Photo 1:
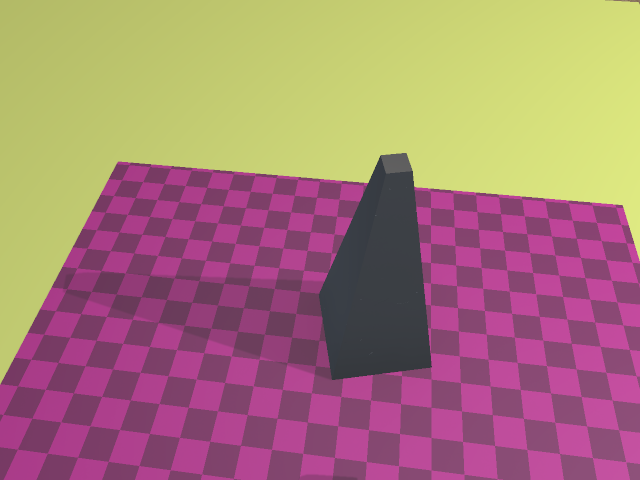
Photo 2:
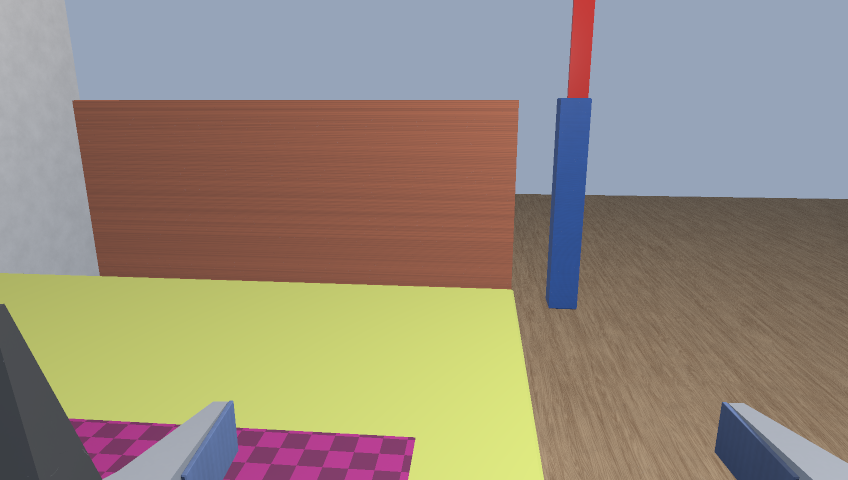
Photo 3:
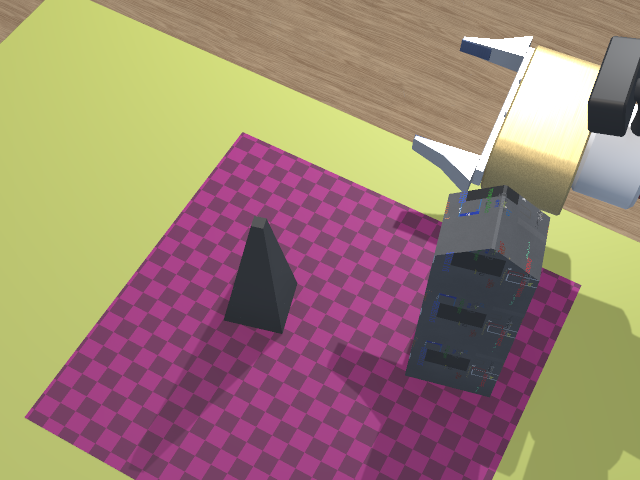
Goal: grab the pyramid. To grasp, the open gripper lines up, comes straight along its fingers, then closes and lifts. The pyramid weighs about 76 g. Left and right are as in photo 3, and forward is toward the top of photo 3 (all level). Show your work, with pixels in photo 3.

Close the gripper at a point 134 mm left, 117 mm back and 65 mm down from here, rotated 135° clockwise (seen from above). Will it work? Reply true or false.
Open fingertips: (224, 219) and (272, 331)
Their height above the table: 41 mm
Way in: clear.
The fingers overlap it by 14 mm from their tips.
They meet a corner or a slope.
That's too steep for friction to hold.
Answer: false
